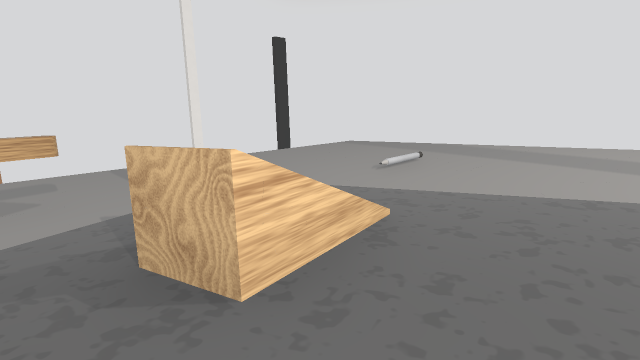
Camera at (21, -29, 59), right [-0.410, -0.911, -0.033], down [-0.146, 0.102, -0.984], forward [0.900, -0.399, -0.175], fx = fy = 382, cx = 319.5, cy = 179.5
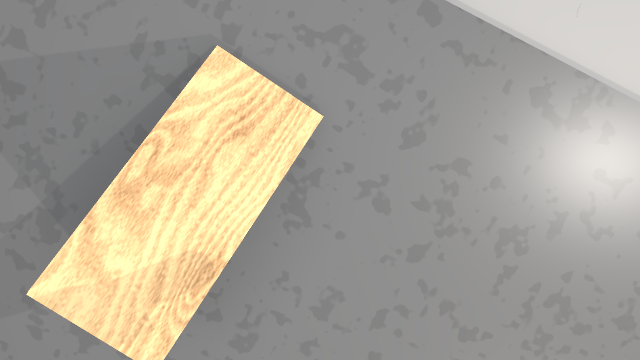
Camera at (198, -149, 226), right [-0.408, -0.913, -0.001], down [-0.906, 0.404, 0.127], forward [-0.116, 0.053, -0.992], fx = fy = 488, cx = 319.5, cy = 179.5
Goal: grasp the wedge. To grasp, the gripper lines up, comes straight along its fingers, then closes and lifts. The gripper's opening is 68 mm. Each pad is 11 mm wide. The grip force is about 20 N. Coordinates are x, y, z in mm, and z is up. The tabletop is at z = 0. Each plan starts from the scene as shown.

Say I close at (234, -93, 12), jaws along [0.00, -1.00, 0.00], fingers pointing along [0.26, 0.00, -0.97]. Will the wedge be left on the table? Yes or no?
Yes

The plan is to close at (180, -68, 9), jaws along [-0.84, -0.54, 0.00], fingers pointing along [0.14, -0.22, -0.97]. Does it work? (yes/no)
yes

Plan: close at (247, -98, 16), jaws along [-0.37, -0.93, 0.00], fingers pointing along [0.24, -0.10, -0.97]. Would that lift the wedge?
No

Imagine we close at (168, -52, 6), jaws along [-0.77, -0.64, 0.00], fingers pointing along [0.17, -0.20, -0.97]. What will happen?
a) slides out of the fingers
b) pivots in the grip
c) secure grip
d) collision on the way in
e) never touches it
c
